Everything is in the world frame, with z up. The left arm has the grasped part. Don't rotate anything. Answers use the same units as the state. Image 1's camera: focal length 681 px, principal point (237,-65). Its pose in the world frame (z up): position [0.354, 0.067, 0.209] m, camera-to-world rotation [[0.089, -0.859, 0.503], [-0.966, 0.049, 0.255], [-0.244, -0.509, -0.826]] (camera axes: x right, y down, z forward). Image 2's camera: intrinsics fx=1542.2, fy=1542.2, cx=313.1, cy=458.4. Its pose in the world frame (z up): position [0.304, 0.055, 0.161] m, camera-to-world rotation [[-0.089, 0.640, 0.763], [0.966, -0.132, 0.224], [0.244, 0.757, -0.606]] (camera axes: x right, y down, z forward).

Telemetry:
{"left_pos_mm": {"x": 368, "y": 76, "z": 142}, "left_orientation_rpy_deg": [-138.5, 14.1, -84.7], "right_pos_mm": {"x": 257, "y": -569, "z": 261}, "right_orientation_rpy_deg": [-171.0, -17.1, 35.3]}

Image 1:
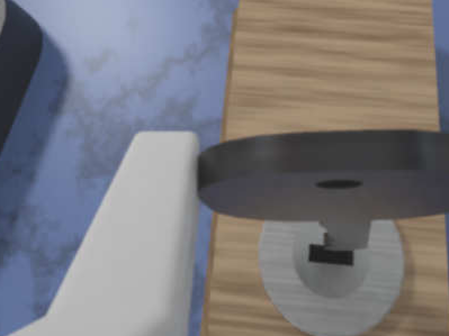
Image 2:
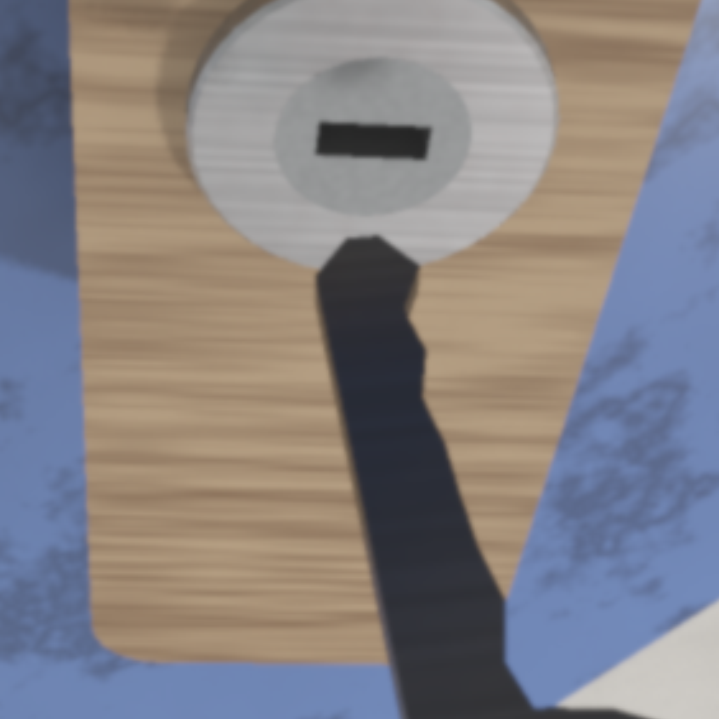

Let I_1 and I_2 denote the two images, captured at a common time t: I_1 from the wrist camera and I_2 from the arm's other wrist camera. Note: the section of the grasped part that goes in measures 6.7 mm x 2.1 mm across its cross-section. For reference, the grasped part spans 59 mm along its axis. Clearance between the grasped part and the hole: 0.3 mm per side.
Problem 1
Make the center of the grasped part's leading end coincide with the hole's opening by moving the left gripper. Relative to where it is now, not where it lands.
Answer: {"x": -1, "y": 3, "z": -9}
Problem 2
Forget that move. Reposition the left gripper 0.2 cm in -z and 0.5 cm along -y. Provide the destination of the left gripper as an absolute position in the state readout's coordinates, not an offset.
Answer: {"x": 368, "y": 71, "z": 140}
